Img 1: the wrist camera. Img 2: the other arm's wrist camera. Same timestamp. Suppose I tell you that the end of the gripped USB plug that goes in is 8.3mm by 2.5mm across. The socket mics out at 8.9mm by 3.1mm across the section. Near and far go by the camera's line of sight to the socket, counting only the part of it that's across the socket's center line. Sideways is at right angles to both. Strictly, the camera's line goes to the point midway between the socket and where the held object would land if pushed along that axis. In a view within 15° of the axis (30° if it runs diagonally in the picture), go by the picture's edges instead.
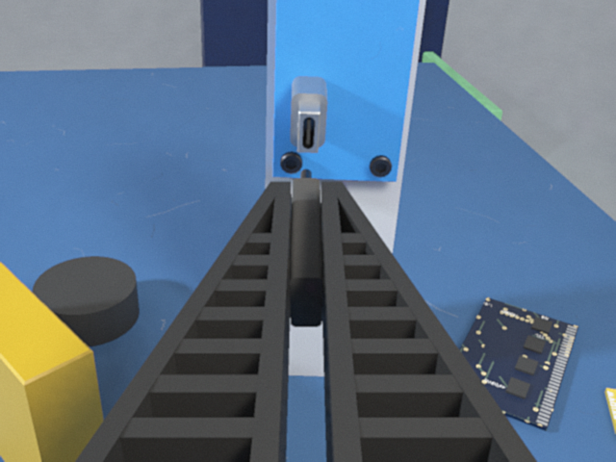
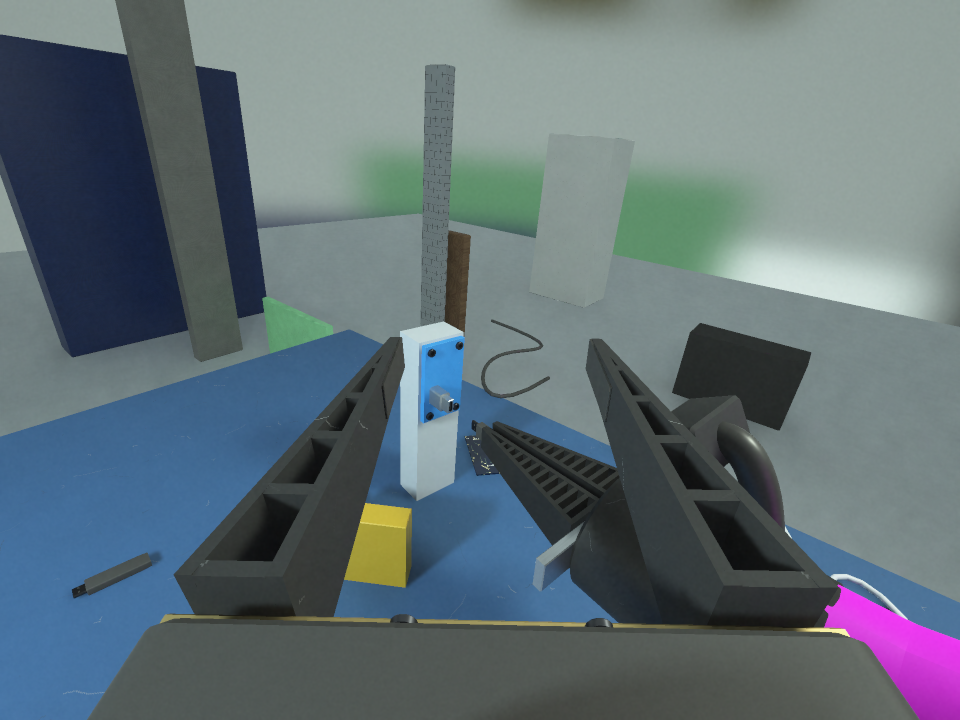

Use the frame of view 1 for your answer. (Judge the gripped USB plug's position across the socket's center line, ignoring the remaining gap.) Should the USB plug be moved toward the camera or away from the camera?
toward the camera
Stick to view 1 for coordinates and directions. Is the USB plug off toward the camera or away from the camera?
away from the camera
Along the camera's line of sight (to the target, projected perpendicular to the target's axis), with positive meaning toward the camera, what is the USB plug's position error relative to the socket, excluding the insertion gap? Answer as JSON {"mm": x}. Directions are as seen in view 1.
{"mm": -1}
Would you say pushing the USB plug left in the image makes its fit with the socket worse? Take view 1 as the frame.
Yes
